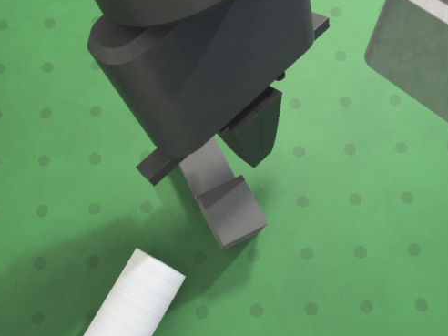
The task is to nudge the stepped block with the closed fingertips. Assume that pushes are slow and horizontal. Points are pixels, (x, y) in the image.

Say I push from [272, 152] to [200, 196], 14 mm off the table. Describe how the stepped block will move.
It slides, and turns counterclockwise by about 50° (seen from above).
